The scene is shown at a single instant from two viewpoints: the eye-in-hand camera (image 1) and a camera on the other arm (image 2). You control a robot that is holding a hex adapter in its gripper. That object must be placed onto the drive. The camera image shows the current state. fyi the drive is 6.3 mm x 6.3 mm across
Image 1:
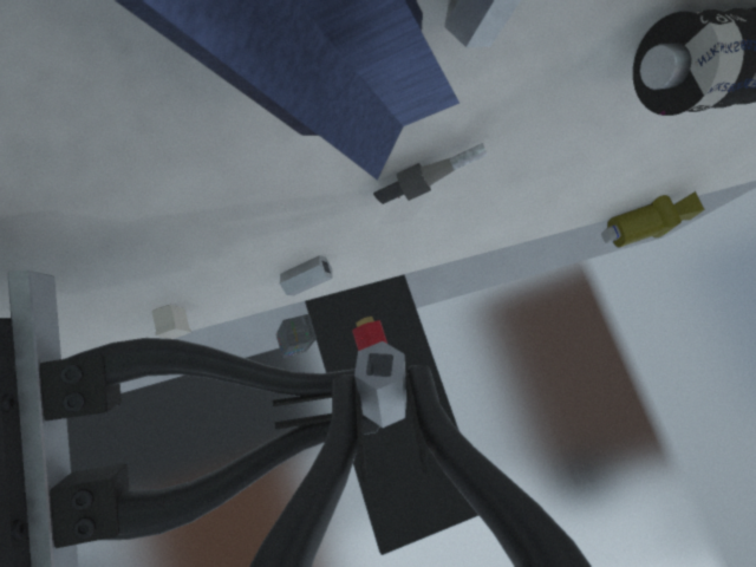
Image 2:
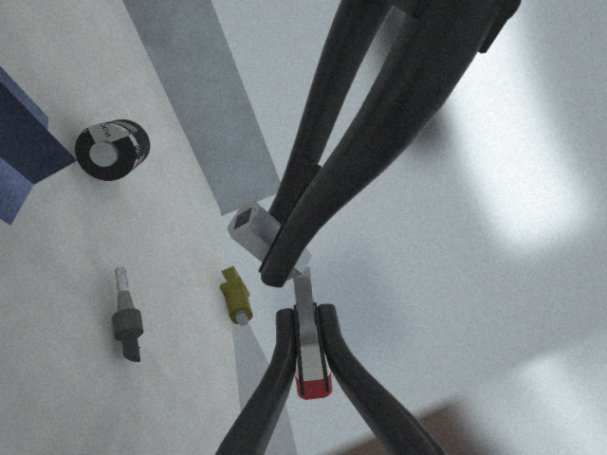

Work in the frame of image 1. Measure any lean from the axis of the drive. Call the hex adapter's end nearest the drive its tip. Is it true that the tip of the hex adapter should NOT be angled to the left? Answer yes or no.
no
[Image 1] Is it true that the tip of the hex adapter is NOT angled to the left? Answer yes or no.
yes
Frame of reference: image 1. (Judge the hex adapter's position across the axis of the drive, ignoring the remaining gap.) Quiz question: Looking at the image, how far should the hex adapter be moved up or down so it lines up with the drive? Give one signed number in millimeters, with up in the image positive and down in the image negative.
-1.4 mm
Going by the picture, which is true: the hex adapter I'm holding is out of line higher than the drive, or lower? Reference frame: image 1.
higher
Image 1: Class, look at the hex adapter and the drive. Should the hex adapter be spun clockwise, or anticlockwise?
anticlockwise
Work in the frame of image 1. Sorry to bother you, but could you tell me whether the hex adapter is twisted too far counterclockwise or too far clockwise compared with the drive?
Clockwise
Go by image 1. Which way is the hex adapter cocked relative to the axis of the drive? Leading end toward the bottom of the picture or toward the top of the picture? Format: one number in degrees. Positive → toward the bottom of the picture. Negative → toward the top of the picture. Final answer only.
33
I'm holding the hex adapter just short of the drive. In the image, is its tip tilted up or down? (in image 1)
Down
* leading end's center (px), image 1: (385, 405)
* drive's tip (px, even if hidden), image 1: (383, 407)
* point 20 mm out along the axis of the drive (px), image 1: (398, 419)
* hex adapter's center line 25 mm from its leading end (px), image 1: (380, 366)
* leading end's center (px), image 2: (296, 263)
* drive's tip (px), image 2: (301, 272)
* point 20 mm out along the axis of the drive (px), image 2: (295, 220)
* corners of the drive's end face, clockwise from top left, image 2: (291, 268), (309, 266), (311, 276), (292, 278)
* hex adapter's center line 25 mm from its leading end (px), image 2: (245, 220)
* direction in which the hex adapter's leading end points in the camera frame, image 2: [0.62, 0.59, 0.52]
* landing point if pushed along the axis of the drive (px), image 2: (297, 273)
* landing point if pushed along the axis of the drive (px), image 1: (382, 403)
